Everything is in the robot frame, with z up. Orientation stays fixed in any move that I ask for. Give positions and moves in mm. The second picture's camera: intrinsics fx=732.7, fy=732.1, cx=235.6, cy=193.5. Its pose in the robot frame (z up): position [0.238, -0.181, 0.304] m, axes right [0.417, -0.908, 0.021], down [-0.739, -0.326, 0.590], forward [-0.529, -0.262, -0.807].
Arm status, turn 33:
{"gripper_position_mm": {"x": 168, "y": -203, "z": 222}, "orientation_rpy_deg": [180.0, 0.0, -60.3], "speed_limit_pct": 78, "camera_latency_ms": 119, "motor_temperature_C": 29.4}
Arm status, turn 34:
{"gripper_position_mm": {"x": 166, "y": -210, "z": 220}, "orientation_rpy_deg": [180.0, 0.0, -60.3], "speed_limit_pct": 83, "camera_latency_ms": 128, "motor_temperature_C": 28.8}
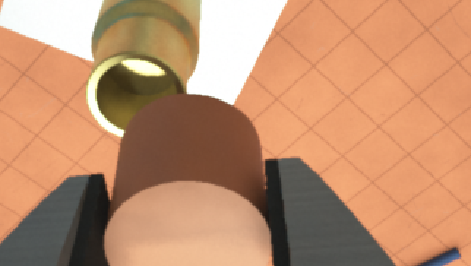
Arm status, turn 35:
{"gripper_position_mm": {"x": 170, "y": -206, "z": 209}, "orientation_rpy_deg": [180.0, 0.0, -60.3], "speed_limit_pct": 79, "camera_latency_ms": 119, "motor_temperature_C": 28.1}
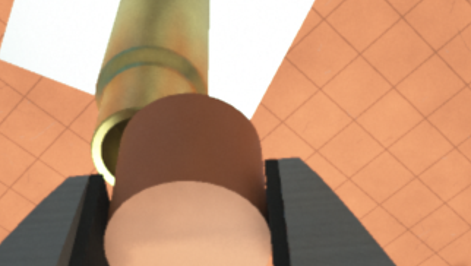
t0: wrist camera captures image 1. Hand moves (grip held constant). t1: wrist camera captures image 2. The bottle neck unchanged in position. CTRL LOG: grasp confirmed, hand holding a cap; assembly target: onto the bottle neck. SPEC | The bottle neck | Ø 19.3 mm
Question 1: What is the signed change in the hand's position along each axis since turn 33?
{"x": 2, "y": -3, "z": -13}
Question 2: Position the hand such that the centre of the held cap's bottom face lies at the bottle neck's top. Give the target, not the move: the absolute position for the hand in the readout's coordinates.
{"x": 165, "y": -199, "z": 207}
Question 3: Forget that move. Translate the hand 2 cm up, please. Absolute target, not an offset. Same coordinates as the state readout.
{"x": 170, "y": -206, "z": 229}
